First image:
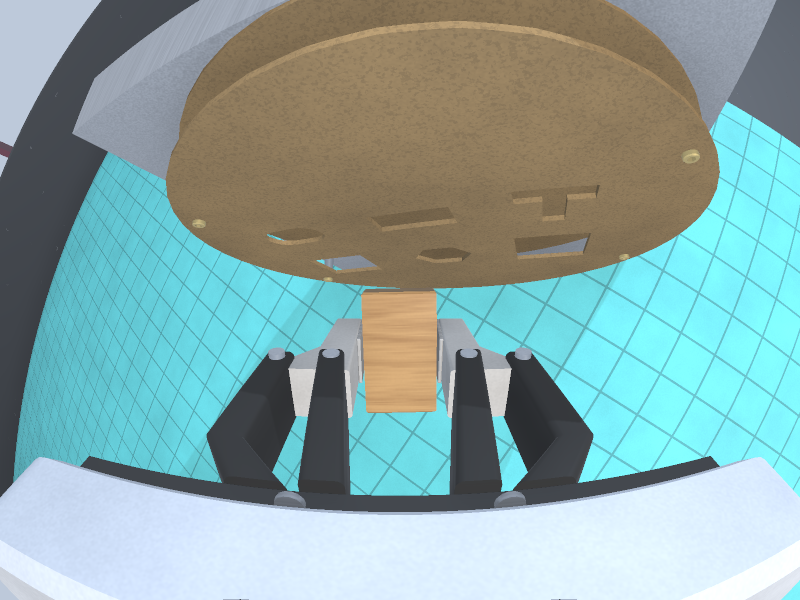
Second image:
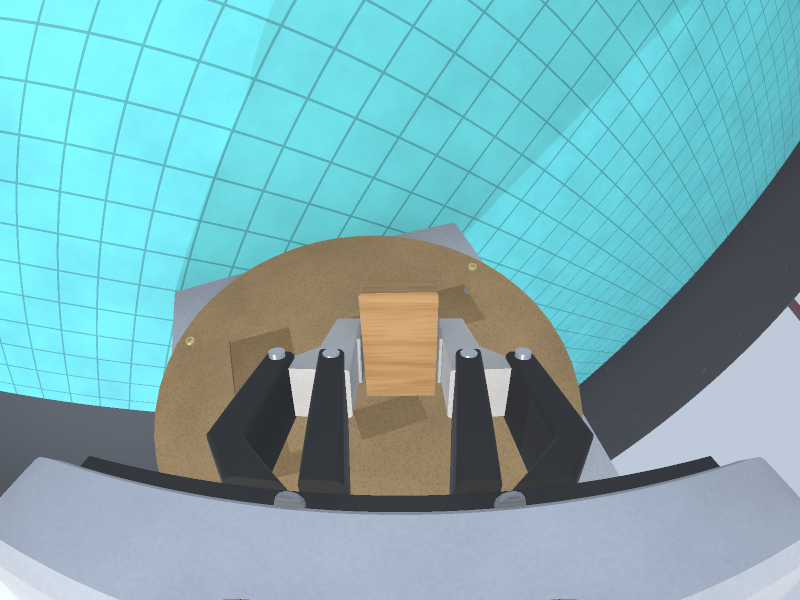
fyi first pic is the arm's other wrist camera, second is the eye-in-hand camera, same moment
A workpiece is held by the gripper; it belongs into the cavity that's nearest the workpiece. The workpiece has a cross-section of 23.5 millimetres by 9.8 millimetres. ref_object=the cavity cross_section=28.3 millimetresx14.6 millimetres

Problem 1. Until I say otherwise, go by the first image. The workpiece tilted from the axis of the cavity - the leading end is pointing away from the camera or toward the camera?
Toward
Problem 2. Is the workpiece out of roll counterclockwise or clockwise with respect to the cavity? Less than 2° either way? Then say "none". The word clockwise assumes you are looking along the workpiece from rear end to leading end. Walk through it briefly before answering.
Across its leading end, its midline runs from [364, 290] to [433, 289]
Matched to the cavity, that would run from [367, 289] to [432, 290]
So it's rolled about 20° clockwise
Answer: Clockwise
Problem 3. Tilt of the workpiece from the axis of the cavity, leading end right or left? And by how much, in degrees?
Left, 1°
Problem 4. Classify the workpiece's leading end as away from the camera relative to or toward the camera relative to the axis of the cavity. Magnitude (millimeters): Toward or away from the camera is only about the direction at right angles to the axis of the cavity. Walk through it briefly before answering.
The first image: leading end at [398, 290], cavity at [412, 220]
The second image: leading end at [401, 387], cavity at [389, 414]
Let g be the gap along the axis, d the offset away from the first image's camera, and s the offset to the right in the first image
s ≈ -4.5 mm
In the first image it looks 22.4 mm out along the axis: 0.93 g + 0.37 d + 0.01 s = 22.4
In the second image it looks 9.4 mm out along the axis: 0.42 g + 0.91 d + 0.04 s = 9.4
Solving: g = 24.4 mm, d = -0.7 mm
Answer: Toward, 0.7 mm
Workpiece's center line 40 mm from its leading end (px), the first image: [401, 404]
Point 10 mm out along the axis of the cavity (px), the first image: [412, 247]
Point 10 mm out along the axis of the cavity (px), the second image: [389, 403]
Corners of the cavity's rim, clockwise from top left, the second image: [352, 409], [415, 389], [428, 418], [362, 439]
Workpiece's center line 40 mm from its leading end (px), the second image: [398, 289]
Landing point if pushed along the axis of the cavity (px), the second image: [400, 415]
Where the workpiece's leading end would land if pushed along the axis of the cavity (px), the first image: [398, 219]
